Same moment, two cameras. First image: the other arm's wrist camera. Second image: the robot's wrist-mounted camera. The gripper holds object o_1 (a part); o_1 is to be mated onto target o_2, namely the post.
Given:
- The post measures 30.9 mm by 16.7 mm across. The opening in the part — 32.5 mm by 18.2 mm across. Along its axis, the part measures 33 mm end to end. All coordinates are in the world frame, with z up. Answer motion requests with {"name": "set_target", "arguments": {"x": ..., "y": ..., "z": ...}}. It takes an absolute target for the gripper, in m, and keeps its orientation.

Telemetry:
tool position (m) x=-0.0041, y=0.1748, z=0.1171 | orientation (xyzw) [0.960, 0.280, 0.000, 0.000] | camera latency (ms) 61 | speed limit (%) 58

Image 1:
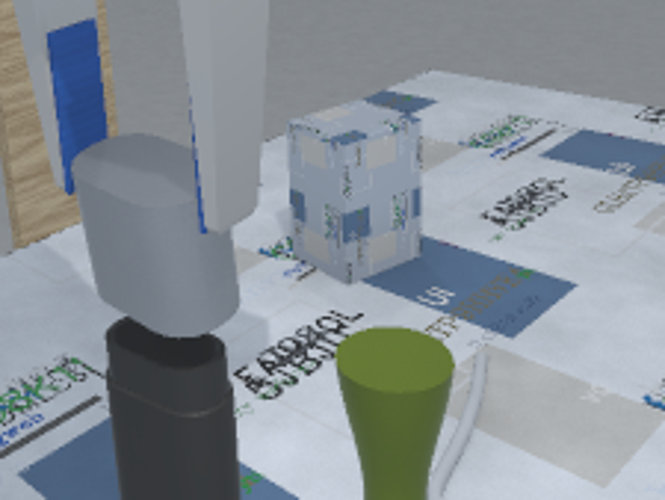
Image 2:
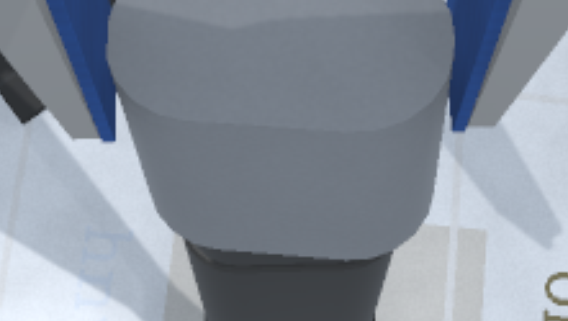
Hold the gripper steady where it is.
{"name": "set_target", "arguments": {"x": -0.0041, "y": 0.1748, "z": 0.1171}}
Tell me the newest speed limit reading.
58%
